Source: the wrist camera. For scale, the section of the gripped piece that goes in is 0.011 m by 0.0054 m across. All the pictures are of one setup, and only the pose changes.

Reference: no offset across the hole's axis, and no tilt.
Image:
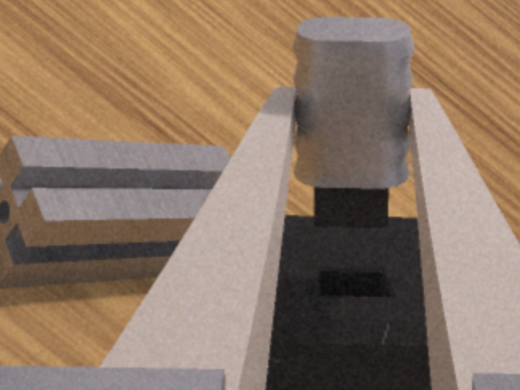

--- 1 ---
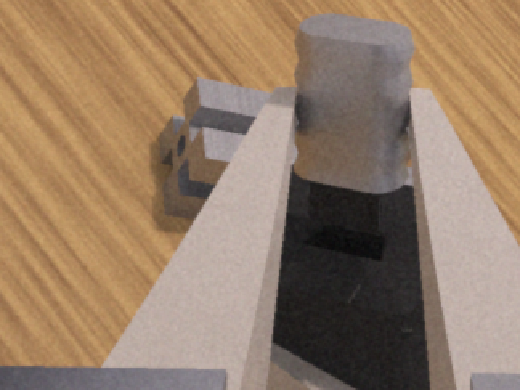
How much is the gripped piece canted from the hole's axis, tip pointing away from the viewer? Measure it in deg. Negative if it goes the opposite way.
0
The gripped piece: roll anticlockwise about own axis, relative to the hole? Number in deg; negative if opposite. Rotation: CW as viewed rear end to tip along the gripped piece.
0
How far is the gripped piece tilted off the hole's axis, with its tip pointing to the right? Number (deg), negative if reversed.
0
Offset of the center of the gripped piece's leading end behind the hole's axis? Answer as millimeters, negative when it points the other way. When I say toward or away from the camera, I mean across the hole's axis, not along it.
0.4
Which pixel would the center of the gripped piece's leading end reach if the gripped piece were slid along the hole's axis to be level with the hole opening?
[349, 237]
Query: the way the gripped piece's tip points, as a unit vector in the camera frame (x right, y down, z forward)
[-0.02, 0.94, 0.35]
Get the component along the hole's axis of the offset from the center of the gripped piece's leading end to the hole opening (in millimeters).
3.2

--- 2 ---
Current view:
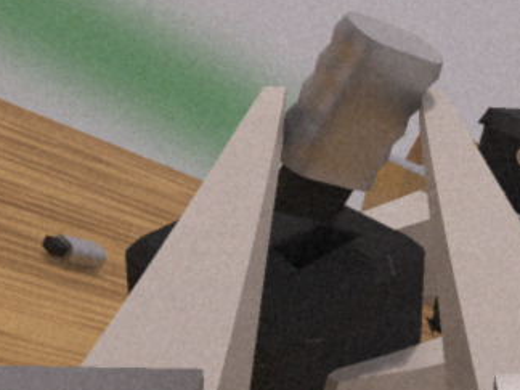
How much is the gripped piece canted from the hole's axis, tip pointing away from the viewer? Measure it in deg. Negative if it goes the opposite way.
-1
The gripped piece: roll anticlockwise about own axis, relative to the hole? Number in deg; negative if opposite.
-23
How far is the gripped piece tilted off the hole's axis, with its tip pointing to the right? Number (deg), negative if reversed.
-28
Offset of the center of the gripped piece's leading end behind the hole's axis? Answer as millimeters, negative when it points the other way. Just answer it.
1.1
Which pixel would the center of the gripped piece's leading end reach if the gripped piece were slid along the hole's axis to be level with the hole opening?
[296, 238]
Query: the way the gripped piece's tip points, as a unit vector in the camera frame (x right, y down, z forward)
[-0.48, 0.83, 0.28]
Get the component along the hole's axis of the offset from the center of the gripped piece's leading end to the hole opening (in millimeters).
5.3

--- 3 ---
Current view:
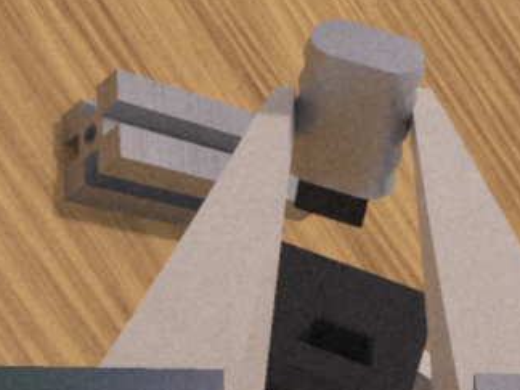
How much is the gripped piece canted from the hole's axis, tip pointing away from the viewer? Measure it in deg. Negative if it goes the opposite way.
9
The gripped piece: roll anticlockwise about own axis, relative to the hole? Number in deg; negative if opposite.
2
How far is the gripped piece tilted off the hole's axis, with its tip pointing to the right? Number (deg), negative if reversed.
2
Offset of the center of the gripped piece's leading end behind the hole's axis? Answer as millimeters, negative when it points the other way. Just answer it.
0.8
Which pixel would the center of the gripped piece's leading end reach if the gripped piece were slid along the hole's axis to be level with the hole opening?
[300, 323]
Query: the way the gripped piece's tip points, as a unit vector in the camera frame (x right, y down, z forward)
[-0.17, 0.82, 0.54]
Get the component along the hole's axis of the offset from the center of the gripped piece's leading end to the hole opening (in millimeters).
23.1
